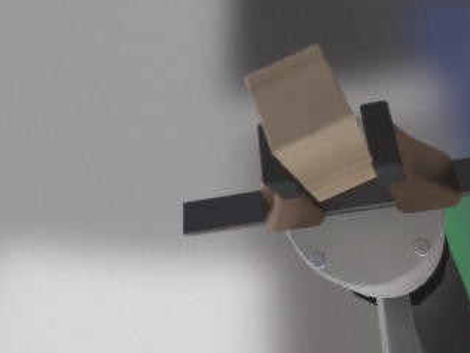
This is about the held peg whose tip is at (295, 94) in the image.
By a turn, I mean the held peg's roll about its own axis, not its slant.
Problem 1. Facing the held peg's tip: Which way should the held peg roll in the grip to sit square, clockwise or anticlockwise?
Clockwise

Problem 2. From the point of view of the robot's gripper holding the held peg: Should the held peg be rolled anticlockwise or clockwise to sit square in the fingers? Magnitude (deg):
Anticlockwise, 15°

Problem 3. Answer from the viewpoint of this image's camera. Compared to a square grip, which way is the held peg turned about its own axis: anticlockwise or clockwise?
Anticlockwise
